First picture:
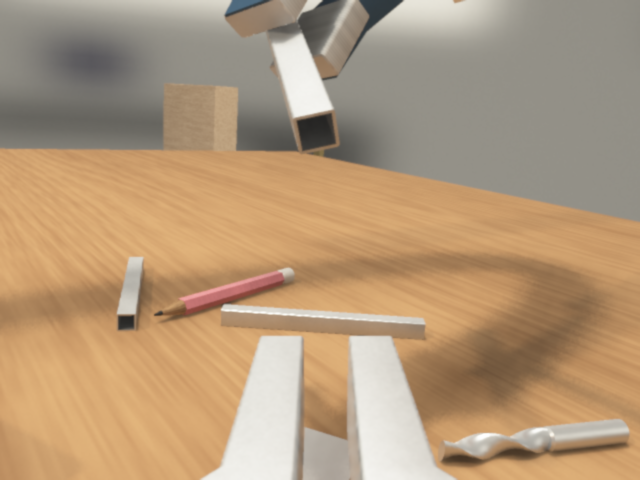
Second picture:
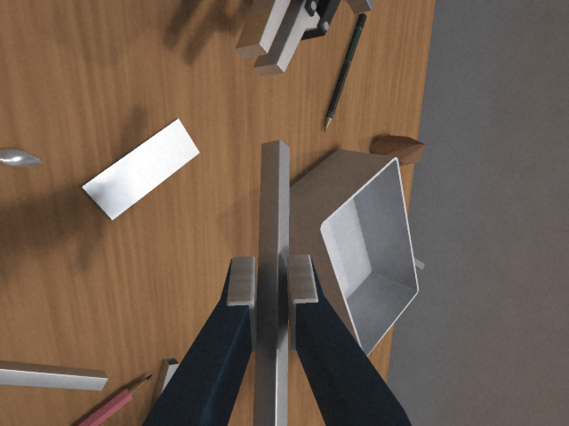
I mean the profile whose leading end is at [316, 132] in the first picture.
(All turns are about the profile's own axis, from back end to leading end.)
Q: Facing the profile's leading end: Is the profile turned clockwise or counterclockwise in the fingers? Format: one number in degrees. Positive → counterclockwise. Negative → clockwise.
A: -29
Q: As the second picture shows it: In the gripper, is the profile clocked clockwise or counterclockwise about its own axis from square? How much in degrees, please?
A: counterclockwise, 29°
